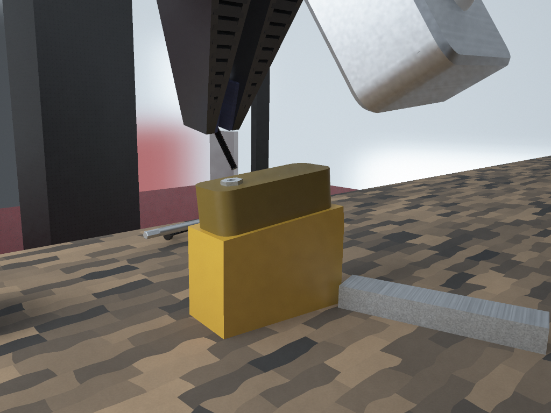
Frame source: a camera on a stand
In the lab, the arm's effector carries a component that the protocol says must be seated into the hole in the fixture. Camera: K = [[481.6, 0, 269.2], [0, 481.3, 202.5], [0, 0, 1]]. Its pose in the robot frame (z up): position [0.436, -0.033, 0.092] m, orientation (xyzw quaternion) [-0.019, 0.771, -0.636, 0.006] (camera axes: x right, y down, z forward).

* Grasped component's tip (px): (234, 168)
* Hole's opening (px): (231, 179)
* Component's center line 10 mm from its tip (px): (224, 147)
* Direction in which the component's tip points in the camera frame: [0.43, 0.90, 0.00]
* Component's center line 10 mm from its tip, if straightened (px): (232, 144)
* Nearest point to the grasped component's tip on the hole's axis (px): (230, 168)
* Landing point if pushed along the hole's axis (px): (235, 180)
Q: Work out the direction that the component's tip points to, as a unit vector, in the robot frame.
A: [-0.45, 0.16, -0.88]
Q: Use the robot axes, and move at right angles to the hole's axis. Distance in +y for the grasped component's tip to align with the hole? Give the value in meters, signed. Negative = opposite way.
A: -0.001
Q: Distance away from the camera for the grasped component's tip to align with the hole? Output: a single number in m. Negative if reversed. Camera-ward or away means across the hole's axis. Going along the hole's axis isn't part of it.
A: 0.002
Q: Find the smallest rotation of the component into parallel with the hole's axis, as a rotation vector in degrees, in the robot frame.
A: [-13, -23, 3]
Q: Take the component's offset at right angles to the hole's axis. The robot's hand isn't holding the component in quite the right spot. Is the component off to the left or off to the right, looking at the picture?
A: It's off to the right.
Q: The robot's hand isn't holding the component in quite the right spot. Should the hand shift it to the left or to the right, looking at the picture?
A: It should shift it to the left.
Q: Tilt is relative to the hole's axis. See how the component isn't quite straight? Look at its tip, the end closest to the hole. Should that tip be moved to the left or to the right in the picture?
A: Left
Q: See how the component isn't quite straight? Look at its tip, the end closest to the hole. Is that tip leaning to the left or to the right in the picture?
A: Right
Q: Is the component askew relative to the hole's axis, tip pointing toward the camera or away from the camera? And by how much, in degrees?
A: Hard to tell from this view: probably between 31° toward and 1° toward. A closer look or another angle would help.
